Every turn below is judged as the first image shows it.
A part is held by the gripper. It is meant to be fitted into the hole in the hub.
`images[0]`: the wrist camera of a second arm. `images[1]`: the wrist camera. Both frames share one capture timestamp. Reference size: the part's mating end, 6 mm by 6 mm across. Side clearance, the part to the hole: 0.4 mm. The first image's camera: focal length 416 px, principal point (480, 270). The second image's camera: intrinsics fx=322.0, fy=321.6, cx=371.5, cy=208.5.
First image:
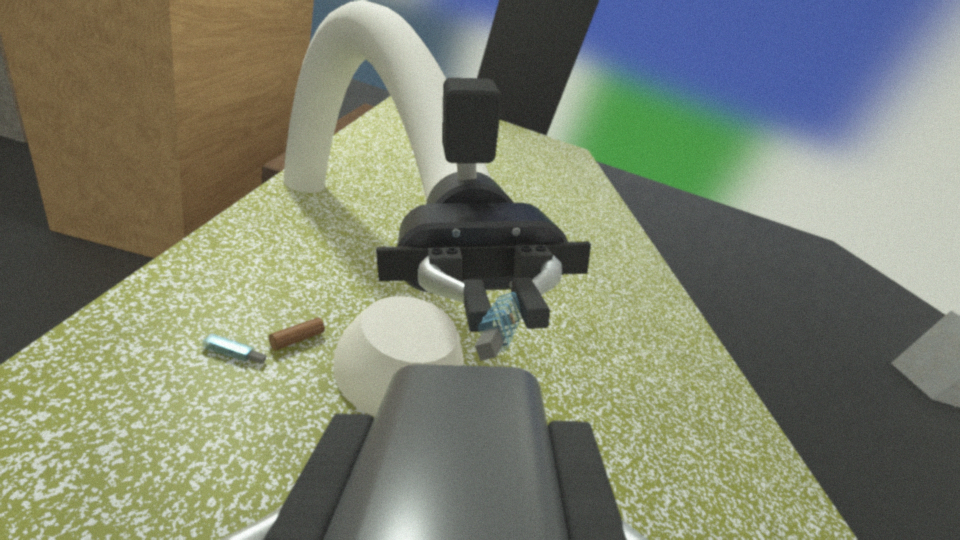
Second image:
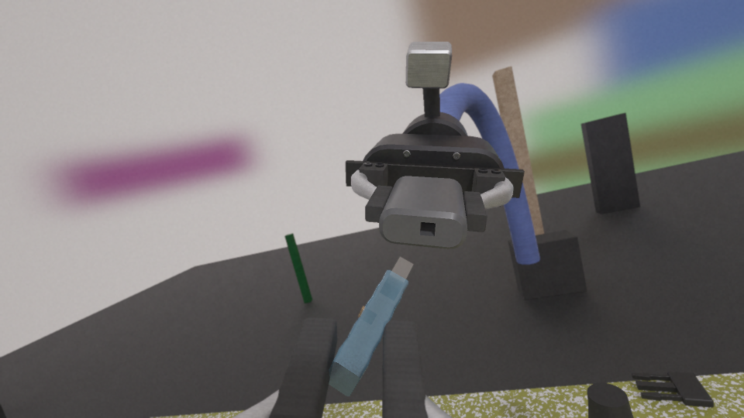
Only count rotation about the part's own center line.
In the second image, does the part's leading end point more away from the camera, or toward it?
Away
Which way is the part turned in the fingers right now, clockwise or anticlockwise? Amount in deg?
Anticlockwise, 19°
